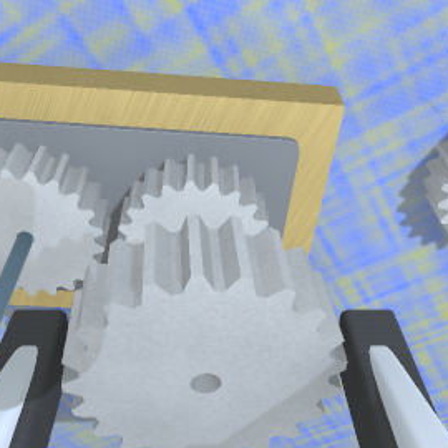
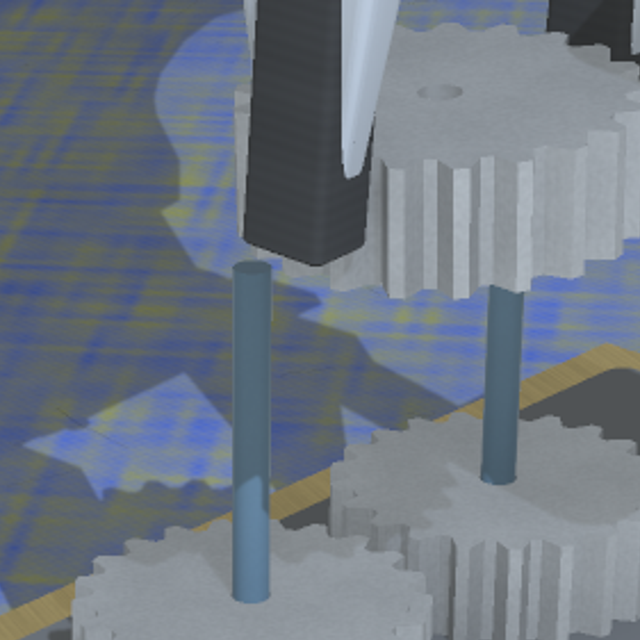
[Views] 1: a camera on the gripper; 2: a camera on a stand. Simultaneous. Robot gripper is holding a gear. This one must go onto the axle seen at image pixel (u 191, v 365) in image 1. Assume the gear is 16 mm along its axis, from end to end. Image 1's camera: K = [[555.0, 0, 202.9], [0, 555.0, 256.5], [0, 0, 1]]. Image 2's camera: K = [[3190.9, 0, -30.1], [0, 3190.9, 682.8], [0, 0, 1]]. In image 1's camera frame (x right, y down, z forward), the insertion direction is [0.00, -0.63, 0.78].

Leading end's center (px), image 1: [201, 318]
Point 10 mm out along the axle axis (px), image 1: [190, 397]
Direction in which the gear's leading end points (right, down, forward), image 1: [-0.06, -0.62, 0.78]
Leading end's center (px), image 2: [439, 216]
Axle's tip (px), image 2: [252, 267]
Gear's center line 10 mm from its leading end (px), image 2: [440, 139]
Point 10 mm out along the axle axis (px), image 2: [252, 194]
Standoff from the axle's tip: 14.6 mm
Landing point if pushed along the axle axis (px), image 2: [436, 327]
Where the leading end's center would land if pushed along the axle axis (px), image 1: [201, 270]
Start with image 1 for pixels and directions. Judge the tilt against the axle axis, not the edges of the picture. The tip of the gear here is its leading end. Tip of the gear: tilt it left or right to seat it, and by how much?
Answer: Right by 3°
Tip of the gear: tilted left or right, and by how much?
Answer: Left by 3°
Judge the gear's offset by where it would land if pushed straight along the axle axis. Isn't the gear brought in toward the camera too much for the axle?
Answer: Yes
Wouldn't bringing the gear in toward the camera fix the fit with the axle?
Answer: No
